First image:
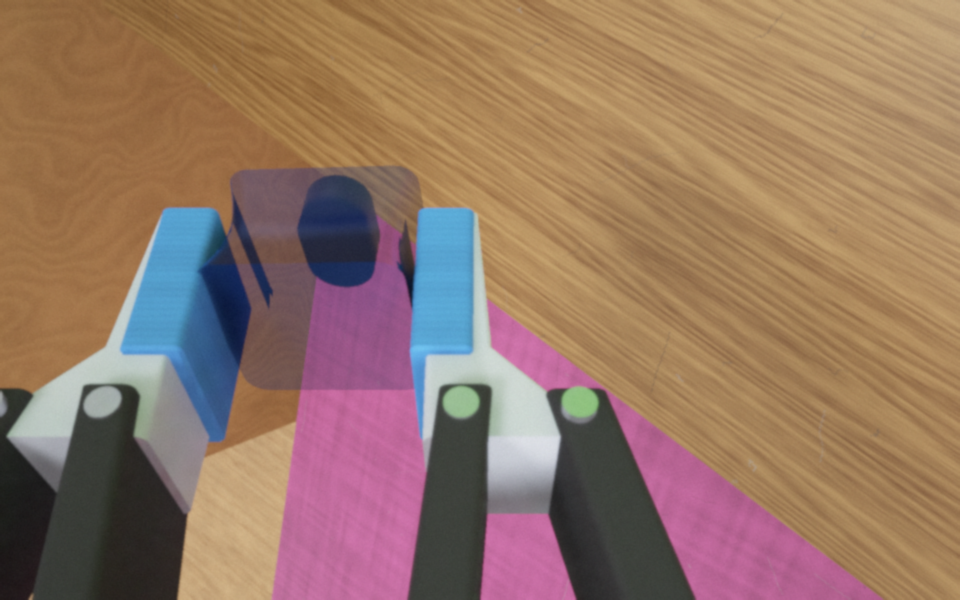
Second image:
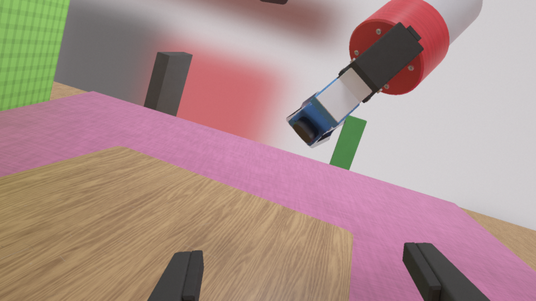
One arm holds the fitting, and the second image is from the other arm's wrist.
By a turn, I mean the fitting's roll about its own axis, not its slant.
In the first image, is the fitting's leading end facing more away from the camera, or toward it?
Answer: Away

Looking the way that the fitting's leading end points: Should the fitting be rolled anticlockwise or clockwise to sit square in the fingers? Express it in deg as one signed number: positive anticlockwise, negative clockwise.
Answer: -5
